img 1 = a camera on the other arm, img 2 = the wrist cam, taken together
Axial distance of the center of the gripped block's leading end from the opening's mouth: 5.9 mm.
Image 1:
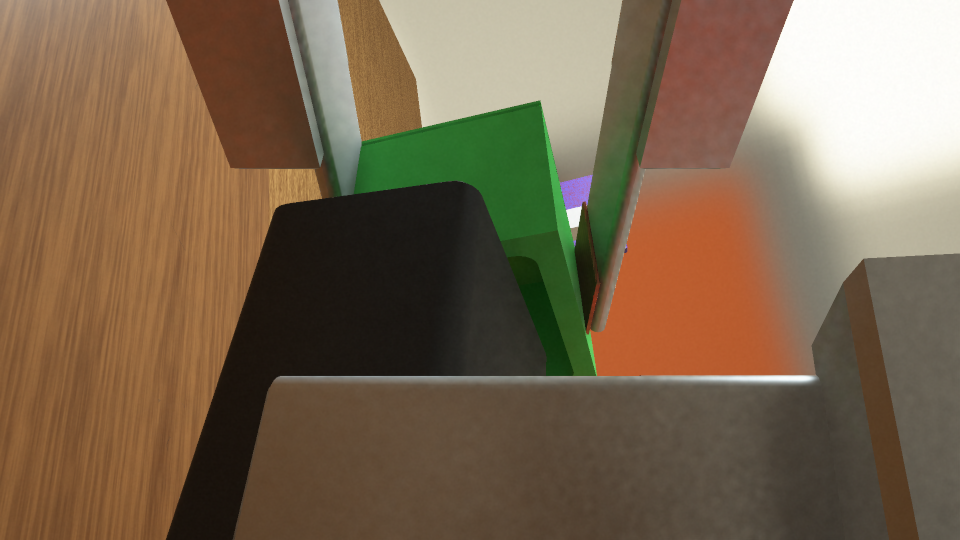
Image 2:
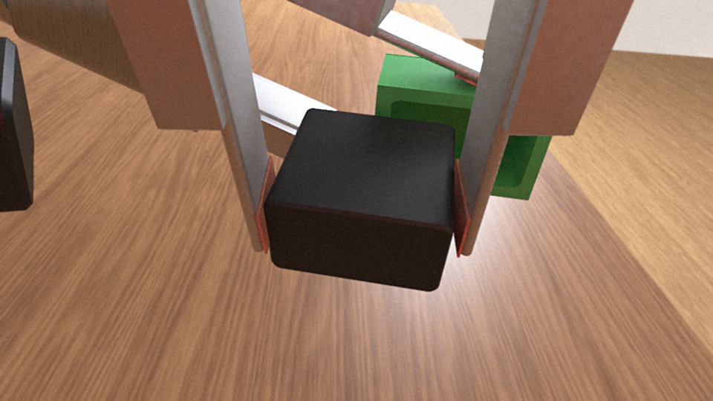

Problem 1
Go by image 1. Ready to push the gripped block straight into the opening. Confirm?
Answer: No. Tilt the gripped block's rear end 6° right, pivoting on its leading end. Move the gripped block 9.5 mm right and 26.8 mm to the far side. Then push it straight in.
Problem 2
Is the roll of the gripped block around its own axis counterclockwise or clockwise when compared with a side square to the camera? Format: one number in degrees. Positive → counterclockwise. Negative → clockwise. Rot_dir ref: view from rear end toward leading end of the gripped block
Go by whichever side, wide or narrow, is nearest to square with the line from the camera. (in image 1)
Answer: 23
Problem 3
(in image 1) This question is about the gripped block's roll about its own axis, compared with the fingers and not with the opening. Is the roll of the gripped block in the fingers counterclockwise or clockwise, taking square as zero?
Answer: Clockwise
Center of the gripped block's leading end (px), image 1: (431, 292)
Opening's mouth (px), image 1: (485, 337)
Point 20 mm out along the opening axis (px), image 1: (489, 434)
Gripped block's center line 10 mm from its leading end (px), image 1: (423, 348)
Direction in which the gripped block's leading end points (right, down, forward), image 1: [0.07, -0.83, 0.56]
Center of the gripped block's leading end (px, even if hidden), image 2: (377, 149)
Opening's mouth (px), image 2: (457, 146)
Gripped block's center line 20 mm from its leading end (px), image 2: (368, 186)
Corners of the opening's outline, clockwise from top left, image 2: (389, 99), (544, 117), (519, 189), (381, 171)
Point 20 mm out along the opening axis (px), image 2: (459, 177)
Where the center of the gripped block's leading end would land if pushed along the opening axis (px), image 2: (378, 140)
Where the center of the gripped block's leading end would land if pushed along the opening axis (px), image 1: (431, 263)
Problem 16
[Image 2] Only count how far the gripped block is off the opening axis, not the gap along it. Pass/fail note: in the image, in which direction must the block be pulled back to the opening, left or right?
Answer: Right
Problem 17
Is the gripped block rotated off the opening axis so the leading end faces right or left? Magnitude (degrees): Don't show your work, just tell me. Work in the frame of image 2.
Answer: 2° right
